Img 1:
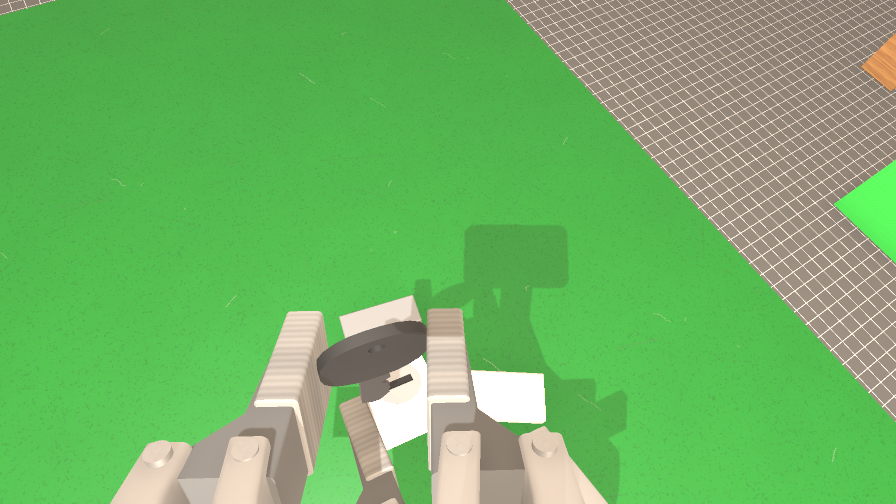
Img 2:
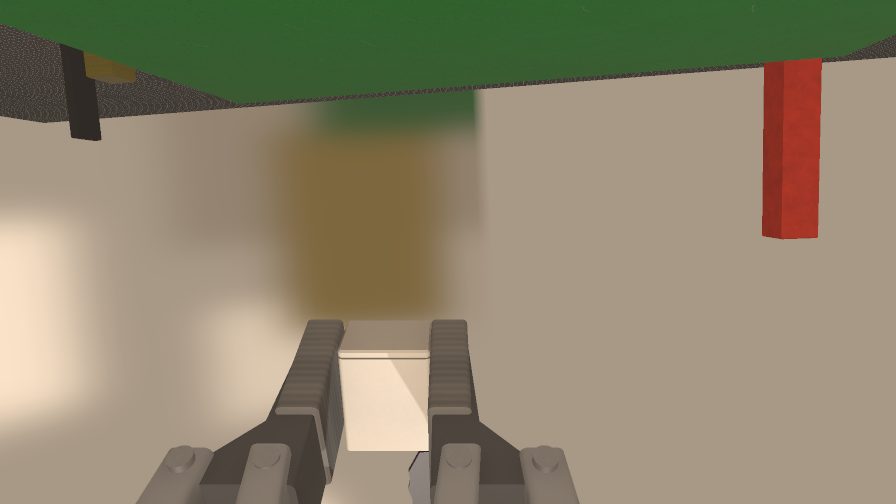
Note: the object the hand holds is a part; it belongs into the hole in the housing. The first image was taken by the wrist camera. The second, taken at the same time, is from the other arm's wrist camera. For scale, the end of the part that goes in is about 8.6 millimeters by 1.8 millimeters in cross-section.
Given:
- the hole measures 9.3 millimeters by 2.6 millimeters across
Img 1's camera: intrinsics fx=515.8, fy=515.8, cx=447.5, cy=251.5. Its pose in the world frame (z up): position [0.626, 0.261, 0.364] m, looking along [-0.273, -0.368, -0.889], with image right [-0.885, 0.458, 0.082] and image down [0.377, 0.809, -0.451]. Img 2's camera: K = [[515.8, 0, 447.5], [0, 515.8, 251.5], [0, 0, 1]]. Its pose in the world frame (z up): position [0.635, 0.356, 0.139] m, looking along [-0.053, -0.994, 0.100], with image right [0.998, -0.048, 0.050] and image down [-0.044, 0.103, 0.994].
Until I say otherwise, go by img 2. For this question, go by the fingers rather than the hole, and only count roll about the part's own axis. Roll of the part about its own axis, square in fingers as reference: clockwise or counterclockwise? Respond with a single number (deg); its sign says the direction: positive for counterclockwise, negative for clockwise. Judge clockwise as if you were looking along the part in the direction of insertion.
19.6
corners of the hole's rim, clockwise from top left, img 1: (383, 384), (410, 373), (413, 380), (386, 391)
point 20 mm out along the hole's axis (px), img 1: (394, 348)
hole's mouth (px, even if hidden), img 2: (391, 430)
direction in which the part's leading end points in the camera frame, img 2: [0.01, -0.99, -0.14]

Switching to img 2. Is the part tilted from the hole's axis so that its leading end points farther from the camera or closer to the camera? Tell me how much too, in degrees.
farther, 13.6 degrees

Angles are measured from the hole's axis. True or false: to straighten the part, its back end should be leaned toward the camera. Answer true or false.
false
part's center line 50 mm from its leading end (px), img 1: (374, 339)
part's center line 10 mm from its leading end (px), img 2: (424, 486)

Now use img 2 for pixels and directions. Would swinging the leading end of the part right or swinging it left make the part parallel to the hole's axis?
left

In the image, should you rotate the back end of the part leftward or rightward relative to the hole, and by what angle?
Rightward, 1.8°
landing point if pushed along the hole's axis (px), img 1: (376, 402)
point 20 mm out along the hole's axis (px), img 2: (394, 488)
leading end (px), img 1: (375, 397)
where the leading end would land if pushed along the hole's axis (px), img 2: (424, 440)
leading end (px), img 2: (424, 450)
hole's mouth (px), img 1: (398, 382)

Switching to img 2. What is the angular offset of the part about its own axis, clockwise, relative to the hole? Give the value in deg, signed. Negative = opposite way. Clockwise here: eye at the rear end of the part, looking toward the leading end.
3.7

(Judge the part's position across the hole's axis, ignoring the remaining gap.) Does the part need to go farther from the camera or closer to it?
Farther from the camera, by 4.4 mm.

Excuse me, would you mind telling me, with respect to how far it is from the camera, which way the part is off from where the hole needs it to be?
Too near the camera

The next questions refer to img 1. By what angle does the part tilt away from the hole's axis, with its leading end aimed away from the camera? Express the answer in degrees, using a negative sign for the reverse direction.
13.2

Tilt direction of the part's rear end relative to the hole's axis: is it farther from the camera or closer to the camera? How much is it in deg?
closer, 13.2 degrees
